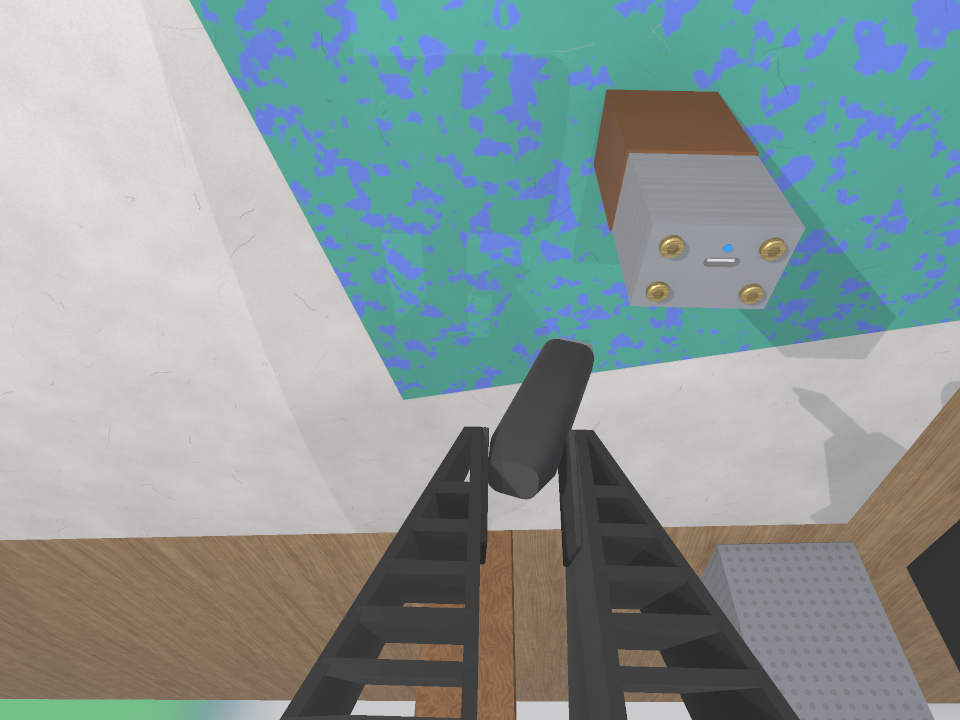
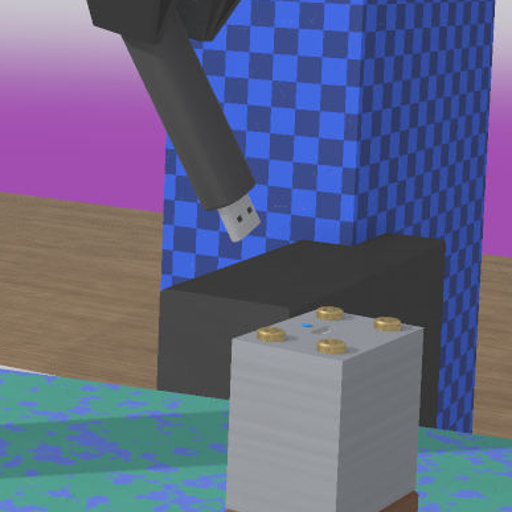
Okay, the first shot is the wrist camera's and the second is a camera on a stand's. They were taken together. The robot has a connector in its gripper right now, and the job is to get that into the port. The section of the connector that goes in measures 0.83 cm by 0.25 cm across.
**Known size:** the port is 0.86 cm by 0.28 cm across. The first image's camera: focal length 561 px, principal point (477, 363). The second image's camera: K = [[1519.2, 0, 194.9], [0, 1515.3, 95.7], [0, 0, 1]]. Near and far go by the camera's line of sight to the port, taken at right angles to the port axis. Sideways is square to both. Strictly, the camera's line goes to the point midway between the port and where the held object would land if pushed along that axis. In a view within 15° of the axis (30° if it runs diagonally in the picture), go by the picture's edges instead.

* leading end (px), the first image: (573, 345)
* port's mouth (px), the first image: (721, 262)
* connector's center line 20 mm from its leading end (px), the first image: (554, 387)
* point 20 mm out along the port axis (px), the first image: (747, 318)
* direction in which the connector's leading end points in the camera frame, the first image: [0.32, -0.41, 0.85]
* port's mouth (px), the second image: (324, 329)
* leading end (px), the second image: (247, 232)
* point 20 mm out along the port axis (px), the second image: (328, 231)
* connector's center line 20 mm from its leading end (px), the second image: (199, 132)
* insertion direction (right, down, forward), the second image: [-0.04, 1.00, 0.09]
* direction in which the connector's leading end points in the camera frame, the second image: [0.42, 0.90, 0.15]
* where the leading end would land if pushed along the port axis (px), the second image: (241, 371)
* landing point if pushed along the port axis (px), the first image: (563, 271)
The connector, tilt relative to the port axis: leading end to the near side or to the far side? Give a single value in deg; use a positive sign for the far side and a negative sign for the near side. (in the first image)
26
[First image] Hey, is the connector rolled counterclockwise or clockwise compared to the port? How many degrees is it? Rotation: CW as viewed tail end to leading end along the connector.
0 deg
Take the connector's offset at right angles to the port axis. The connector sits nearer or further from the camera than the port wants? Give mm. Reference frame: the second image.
Nearer, 34.1 mm.
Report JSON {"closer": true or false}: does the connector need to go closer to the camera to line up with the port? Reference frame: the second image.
{"closer": false}
